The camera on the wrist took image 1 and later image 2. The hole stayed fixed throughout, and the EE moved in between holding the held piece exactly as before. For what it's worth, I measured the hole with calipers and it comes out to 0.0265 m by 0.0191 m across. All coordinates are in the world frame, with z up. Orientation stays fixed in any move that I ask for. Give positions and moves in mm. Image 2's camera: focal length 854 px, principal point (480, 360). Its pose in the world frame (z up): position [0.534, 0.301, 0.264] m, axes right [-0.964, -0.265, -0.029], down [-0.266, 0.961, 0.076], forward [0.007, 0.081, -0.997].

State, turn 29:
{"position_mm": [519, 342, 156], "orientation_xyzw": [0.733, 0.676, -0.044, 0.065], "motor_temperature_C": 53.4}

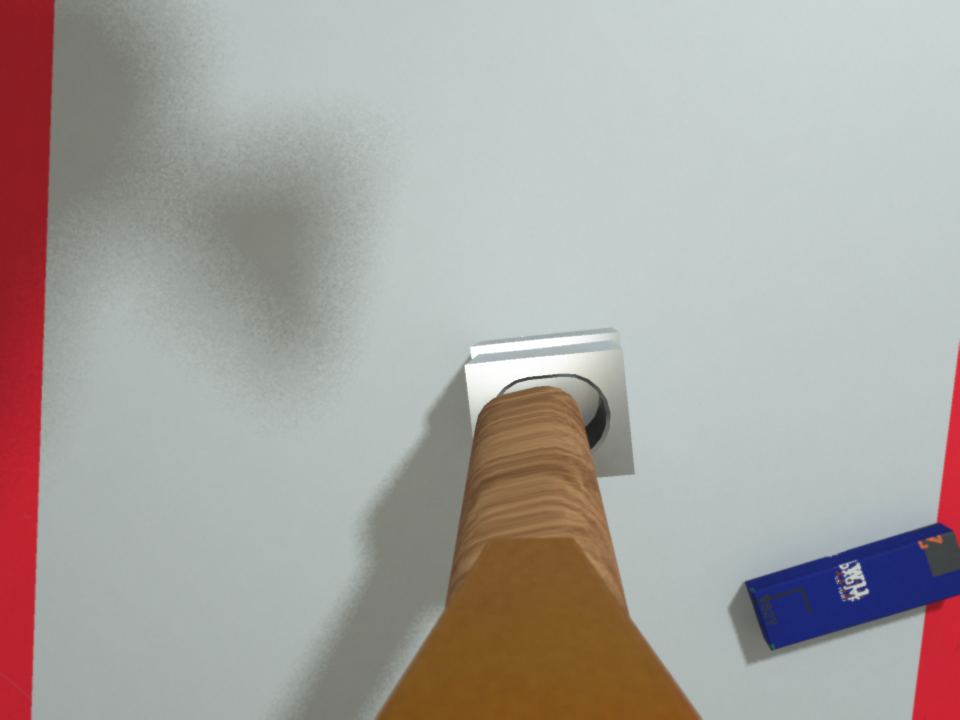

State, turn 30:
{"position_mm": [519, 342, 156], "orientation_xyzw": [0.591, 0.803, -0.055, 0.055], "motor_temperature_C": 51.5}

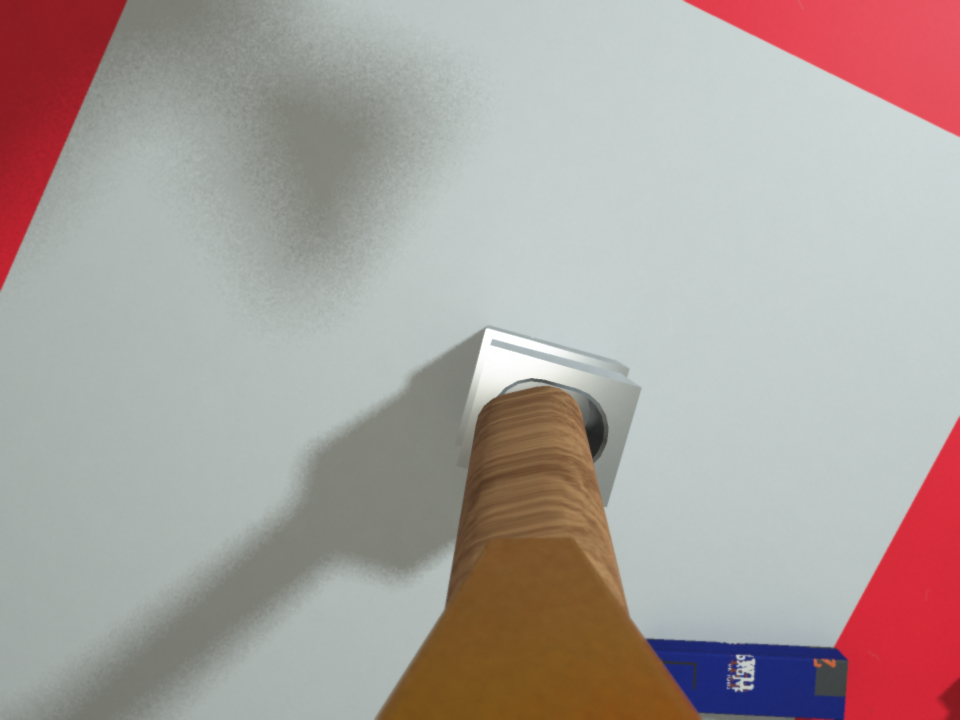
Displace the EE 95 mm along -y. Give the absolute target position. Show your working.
Now at [519, 342, 156]
Move by [0, -95, 0]
x: 519 + 0 = 519
y: 342 - 95 = 247
z: 156 + 0 = 156
So: [519, 247, 156]

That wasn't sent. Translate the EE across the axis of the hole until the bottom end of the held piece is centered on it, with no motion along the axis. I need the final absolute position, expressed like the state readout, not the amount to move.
[514, 342, 156]
